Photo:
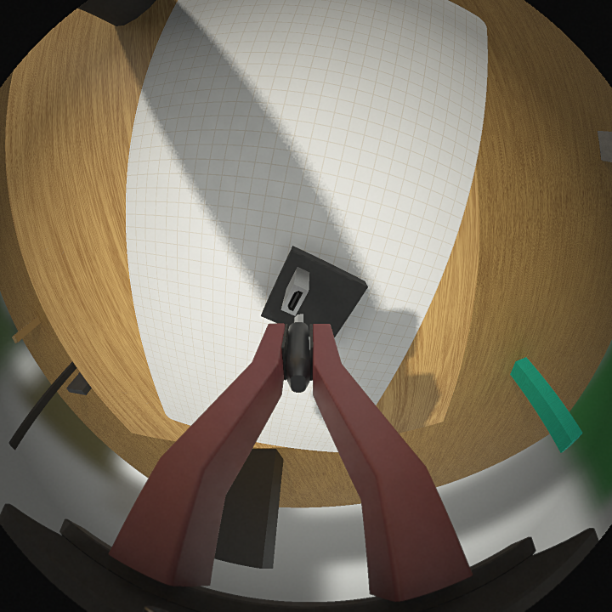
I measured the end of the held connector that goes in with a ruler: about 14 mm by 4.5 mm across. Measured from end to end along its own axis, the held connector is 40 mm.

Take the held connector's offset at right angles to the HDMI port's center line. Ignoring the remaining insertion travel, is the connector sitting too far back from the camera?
Yes.
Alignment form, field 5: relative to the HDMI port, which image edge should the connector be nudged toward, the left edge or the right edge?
Left edge
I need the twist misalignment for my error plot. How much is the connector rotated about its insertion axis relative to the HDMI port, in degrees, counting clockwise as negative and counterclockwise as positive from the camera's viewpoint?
26.2°
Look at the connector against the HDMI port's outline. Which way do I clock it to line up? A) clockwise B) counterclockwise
A
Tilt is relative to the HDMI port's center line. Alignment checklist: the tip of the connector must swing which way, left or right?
right
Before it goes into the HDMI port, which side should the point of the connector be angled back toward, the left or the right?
It should be angled back toward the right.
